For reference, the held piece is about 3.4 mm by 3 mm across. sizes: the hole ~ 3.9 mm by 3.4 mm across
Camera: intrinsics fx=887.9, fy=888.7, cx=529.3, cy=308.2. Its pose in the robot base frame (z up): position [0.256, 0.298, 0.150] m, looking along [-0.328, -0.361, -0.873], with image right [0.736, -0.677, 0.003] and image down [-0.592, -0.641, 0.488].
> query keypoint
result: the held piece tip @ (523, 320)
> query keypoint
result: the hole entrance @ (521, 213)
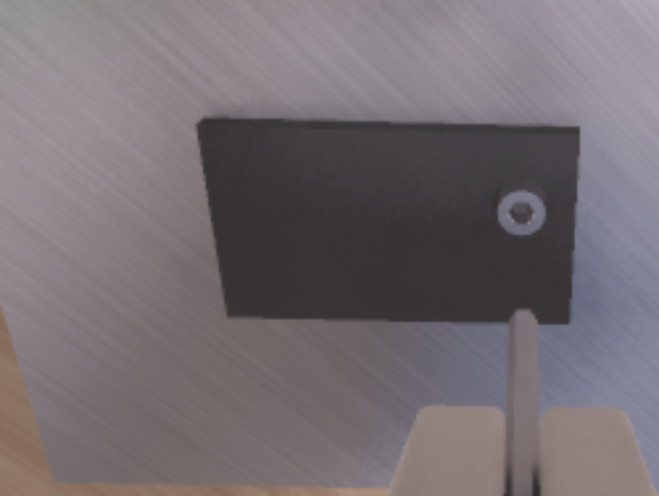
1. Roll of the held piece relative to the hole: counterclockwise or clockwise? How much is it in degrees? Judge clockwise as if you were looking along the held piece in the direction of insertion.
Can't tell exactly from this view: probably between 16.0 degrees clockwise and 14.0 degrees counterclockwise. A closer look or another angle would help.
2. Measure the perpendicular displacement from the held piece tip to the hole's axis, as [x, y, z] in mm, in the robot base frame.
[0.1, 0.6, 0.0]
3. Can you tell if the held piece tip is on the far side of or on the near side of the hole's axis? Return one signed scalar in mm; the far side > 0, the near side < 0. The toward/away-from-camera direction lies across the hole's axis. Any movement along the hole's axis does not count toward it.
0.5
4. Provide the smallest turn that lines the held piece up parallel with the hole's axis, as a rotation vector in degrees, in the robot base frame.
[0, 0, 0]
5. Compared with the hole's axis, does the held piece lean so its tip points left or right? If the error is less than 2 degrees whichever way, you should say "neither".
neither
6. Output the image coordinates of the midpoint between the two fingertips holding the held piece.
(522, 474)
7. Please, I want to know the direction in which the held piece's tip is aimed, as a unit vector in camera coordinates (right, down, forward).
[0.00, -0.49, 0.87]
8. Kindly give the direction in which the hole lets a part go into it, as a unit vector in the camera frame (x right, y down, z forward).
[0.00, -0.49, 0.87]
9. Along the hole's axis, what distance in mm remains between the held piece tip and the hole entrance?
31.2 mm
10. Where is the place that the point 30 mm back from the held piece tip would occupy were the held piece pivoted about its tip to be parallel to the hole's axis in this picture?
(522, 485)
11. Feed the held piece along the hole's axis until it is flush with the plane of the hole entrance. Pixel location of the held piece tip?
(523, 216)
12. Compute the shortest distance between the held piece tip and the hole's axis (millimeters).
0.6 mm
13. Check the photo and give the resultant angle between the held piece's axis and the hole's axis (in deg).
0.0 degrees
